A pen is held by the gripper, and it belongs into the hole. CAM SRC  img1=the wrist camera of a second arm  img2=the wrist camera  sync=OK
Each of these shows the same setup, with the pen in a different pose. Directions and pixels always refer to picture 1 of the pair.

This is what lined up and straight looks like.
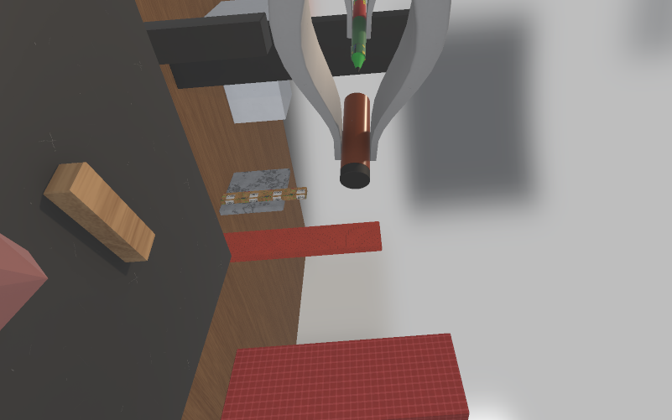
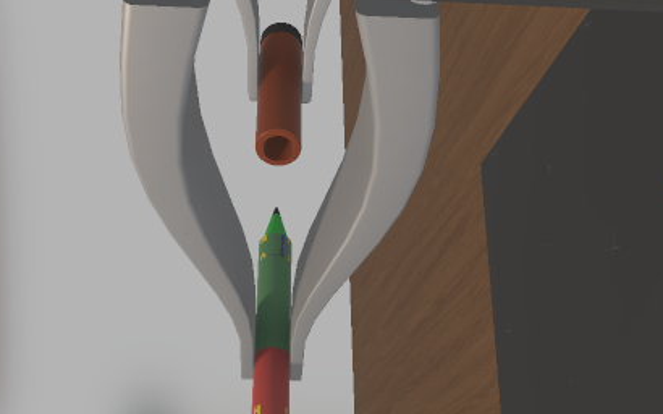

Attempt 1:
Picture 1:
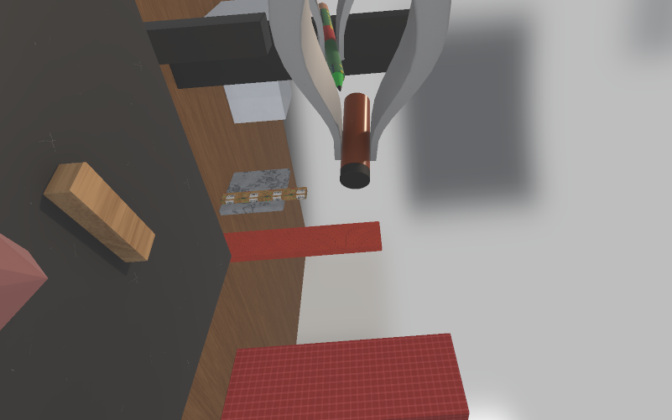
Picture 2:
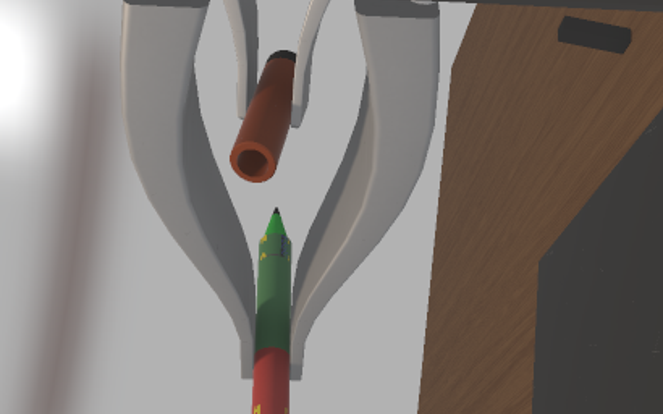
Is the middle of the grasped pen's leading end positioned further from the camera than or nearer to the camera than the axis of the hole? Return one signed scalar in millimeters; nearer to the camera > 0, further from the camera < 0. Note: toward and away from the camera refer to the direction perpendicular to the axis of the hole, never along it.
-4.3
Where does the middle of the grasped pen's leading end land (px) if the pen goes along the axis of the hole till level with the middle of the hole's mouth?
(339, 106)

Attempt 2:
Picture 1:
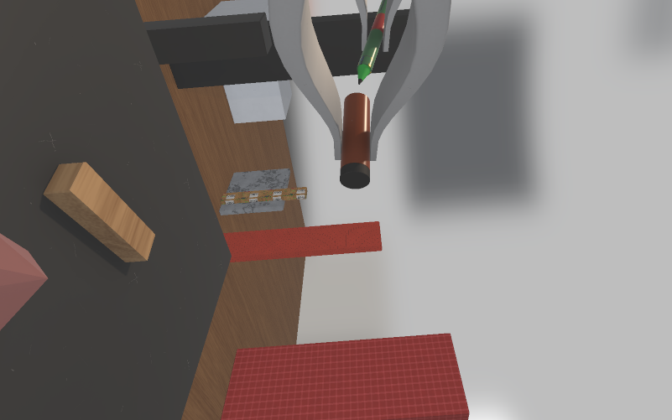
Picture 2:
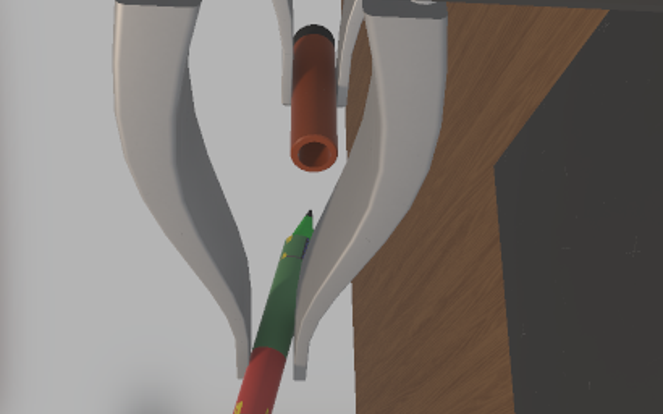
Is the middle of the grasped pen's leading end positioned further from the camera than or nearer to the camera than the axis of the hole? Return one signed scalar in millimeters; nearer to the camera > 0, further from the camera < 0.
-3.5
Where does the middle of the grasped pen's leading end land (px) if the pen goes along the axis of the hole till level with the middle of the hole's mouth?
(358, 106)

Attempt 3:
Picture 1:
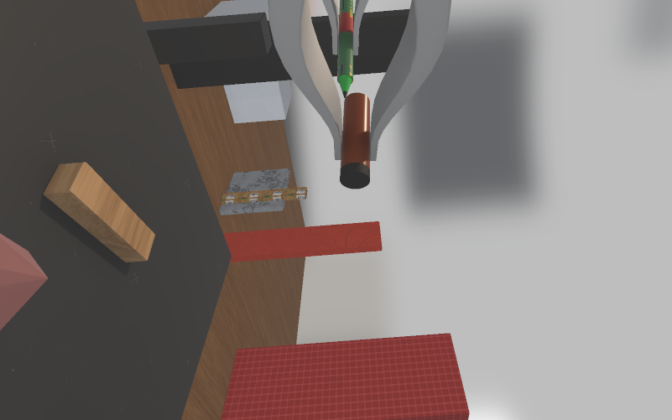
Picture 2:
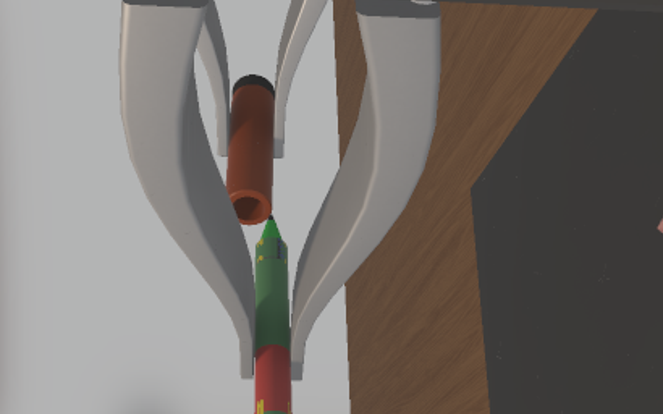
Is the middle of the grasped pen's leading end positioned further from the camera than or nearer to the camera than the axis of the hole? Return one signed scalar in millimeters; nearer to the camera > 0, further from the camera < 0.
0.4
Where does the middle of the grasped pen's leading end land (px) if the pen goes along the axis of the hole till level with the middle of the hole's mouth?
(344, 100)
